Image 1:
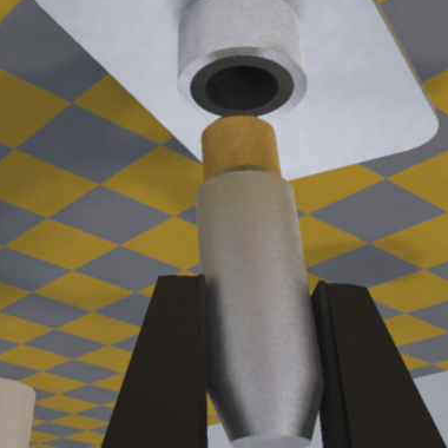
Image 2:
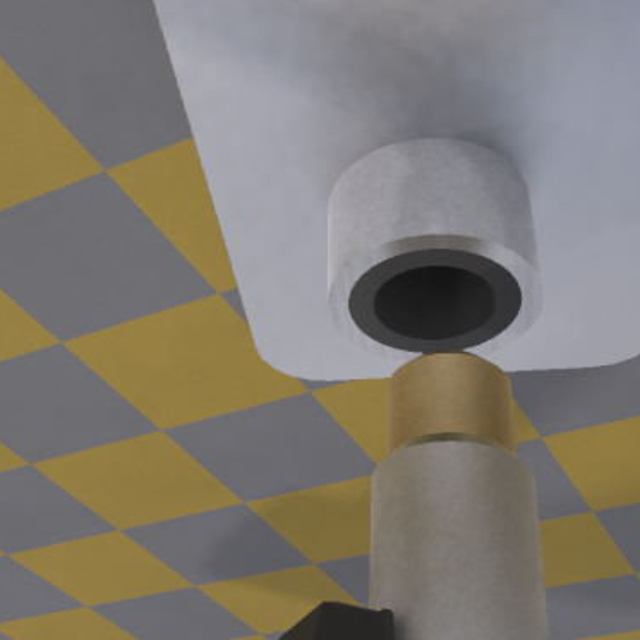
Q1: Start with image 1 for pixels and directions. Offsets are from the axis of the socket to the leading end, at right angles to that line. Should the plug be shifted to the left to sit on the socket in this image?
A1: No
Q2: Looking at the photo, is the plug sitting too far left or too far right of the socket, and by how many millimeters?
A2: Too far left, 1 mm
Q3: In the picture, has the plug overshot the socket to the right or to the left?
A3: It has overshot to the left.
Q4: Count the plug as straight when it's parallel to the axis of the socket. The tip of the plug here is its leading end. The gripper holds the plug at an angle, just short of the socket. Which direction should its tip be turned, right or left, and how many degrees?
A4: Right, 2 degrees
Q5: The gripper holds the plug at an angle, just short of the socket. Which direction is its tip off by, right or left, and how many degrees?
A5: Left, 2 degrees
